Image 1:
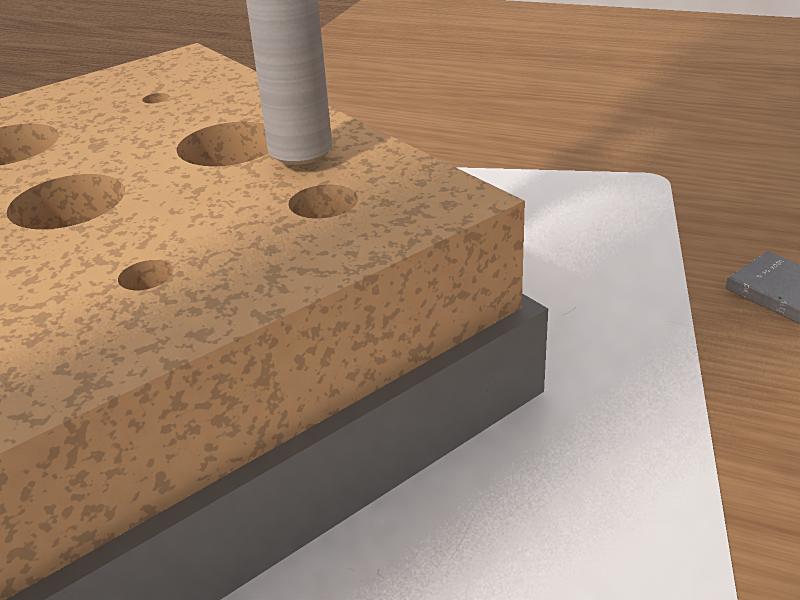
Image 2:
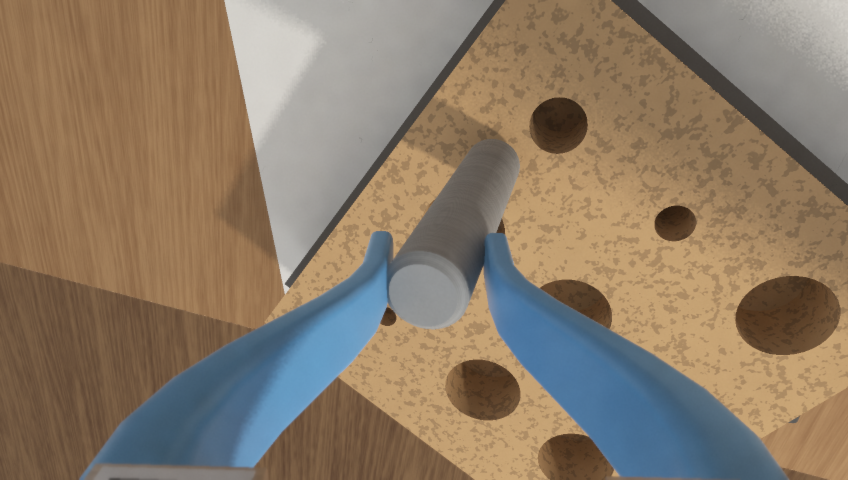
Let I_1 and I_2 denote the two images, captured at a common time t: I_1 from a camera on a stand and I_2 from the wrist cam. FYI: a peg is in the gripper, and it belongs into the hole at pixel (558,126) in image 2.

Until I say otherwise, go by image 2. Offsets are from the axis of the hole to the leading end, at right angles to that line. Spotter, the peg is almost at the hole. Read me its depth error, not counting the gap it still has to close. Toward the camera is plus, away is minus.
-17 mm

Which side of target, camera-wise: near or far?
Far.

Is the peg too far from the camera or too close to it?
Too far from the camera, by 17 mm.

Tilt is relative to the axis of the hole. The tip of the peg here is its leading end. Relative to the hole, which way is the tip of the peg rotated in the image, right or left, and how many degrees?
Right, 2 degrees

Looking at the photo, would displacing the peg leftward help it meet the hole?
No

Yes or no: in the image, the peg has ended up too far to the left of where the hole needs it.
Yes

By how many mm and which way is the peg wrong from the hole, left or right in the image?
17 mm left
